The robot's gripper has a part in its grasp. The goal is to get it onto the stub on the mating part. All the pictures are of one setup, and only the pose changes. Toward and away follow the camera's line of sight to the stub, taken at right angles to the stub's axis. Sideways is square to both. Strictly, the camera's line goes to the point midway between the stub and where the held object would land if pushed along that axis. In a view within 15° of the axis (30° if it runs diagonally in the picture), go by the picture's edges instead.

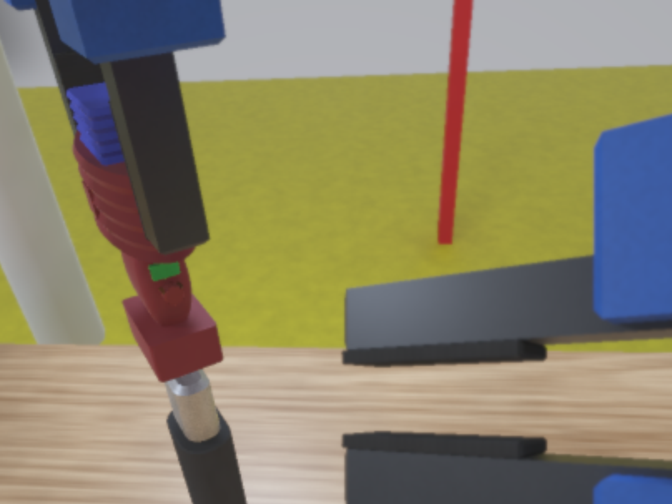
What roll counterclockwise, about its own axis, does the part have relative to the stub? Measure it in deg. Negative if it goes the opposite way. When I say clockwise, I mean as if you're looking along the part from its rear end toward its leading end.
0

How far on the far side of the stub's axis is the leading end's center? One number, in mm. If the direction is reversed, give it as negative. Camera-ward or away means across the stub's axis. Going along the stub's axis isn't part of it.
0.0

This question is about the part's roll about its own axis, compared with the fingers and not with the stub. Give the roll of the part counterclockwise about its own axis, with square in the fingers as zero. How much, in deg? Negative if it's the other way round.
0
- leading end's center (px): (177, 347)
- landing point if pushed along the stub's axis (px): (182, 369)

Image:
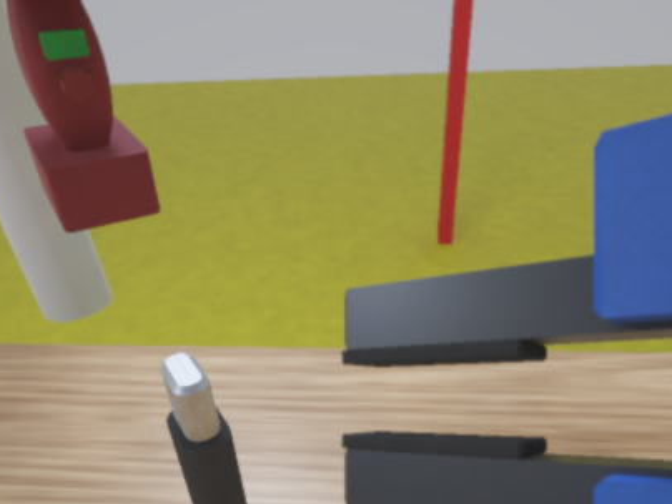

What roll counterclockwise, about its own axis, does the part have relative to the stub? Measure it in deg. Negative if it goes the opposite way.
-1

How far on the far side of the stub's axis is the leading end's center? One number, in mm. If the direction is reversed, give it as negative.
-15.8
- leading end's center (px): (99, 199)
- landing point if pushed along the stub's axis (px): (164, 408)

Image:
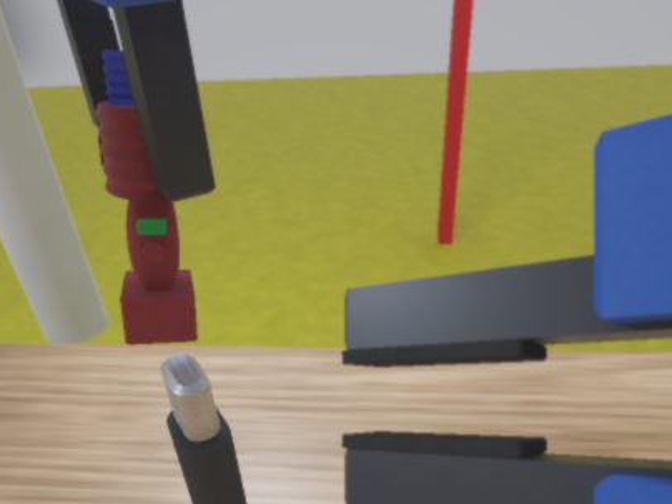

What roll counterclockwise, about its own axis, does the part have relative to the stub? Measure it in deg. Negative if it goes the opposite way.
-16

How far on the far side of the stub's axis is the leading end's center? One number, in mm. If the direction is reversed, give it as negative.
3.7

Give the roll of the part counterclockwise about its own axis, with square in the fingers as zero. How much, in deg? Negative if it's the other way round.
-16
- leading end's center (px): (161, 324)
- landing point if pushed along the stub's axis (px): (173, 364)

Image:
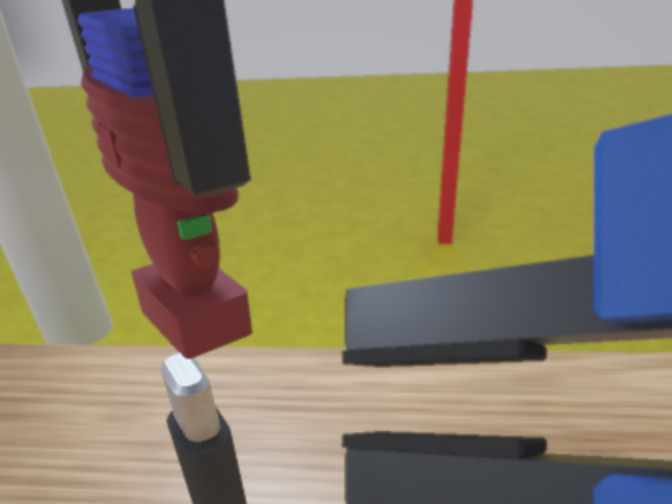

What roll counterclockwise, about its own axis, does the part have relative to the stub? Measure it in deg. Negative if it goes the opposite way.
6

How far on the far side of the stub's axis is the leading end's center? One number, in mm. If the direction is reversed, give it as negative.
-13.0

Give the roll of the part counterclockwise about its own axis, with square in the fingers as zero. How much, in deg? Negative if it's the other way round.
6
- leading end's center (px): (195, 322)
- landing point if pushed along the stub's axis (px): (211, 390)

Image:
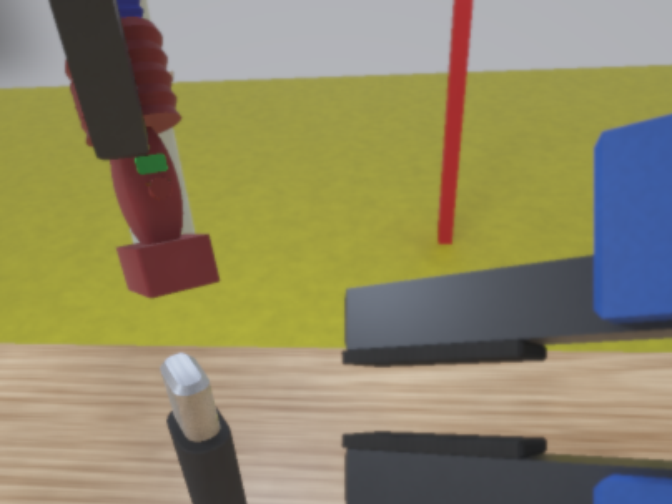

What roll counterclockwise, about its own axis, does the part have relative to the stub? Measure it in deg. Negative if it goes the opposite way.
2

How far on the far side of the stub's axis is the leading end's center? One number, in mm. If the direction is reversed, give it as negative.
0.2

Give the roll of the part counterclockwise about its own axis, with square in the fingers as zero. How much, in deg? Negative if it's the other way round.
19
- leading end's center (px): (172, 286)
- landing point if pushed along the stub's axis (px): (192, 366)
